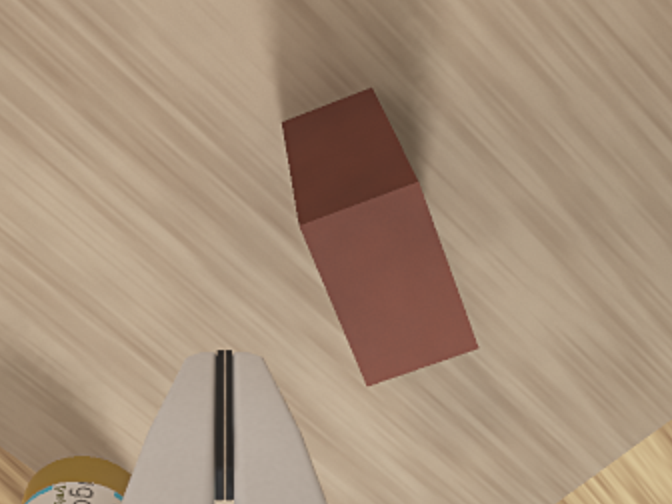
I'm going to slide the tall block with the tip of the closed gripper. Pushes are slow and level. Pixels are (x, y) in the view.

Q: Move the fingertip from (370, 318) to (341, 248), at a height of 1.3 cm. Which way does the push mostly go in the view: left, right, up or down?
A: up

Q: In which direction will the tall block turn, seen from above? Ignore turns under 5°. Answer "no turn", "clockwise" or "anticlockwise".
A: clockwise
